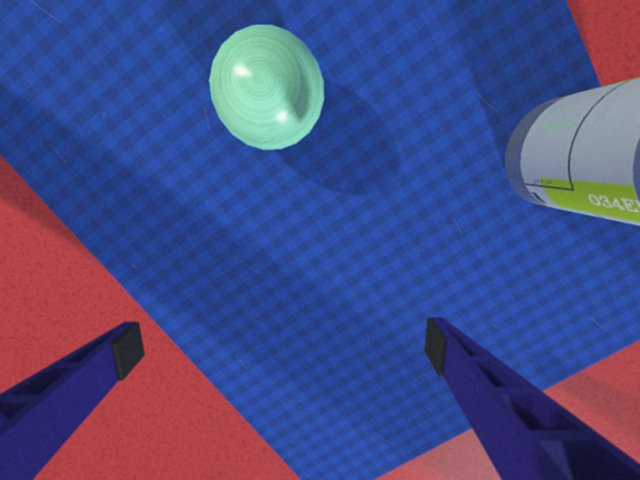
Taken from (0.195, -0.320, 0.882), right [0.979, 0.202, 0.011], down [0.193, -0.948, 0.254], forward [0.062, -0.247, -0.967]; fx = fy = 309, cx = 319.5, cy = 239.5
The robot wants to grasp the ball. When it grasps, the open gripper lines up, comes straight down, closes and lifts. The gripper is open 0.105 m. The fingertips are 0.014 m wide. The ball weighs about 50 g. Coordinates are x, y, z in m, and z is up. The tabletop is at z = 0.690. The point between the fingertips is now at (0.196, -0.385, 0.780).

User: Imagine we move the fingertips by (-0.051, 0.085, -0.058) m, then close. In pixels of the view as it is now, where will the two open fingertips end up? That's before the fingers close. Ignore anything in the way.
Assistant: (110, 94) and (332, 92)

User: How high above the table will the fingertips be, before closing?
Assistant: 0.032 m

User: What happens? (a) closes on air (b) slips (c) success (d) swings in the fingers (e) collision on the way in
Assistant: c

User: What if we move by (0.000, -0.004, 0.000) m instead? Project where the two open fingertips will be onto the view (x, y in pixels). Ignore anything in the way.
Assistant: (142, 347) and (422, 343)

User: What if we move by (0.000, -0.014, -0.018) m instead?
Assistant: (162, 343) and (401, 339)

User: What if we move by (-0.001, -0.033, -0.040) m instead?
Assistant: (179, 349) and (380, 346)

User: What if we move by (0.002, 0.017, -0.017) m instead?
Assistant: (173, 279) and (428, 276)

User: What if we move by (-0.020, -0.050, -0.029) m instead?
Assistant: (127, 386) and (338, 382)

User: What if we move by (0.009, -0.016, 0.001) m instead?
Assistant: (162, 379) and (436, 375)
